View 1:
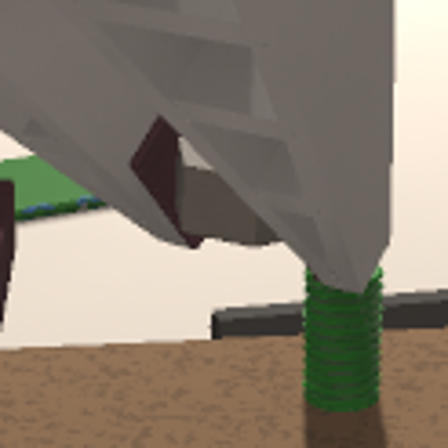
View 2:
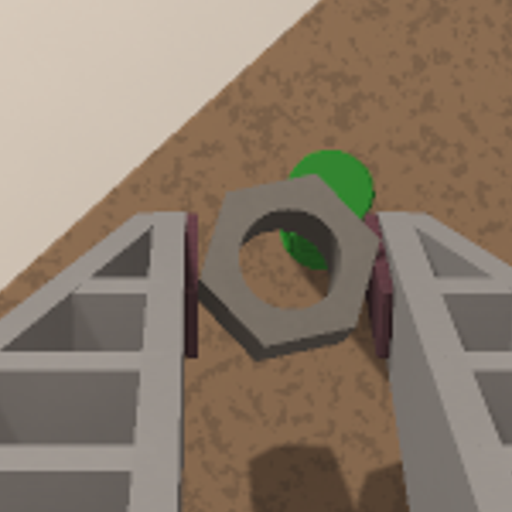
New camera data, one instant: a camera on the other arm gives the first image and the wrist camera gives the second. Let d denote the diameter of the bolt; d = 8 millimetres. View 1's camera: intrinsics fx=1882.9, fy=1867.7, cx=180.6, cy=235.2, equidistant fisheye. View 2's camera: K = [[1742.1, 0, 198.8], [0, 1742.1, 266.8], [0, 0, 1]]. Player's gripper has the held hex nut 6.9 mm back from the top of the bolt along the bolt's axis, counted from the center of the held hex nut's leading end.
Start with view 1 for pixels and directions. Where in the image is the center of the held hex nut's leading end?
[245, 219]

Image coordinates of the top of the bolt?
[343, 268]

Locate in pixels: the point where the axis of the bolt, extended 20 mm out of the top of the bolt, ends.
[347, 72]

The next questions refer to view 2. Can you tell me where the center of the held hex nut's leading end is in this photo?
[280, 278]

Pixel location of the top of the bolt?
[330, 190]

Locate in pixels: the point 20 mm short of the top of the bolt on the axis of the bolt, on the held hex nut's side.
[349, 118]

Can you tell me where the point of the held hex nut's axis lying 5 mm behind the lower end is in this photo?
[287, 264]

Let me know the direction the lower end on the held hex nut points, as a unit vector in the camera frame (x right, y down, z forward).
[-0.08, 0.24, 0.97]

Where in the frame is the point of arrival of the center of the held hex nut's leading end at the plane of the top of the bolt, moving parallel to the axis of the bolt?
[276, 296]

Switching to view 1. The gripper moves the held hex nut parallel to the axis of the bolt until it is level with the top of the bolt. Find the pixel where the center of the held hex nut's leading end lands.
[245, 286]

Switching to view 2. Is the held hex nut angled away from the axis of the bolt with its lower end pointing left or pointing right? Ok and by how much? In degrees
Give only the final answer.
4° left

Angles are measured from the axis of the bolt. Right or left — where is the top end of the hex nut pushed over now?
It is pushed over to the right.

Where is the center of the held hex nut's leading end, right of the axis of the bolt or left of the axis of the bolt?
Left

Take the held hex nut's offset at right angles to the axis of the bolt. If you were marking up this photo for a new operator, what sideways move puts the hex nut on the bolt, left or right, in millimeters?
Right, 4.8 mm

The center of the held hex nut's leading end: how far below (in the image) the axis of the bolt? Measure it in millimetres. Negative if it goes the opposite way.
9.6

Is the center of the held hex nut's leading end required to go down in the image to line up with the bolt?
No
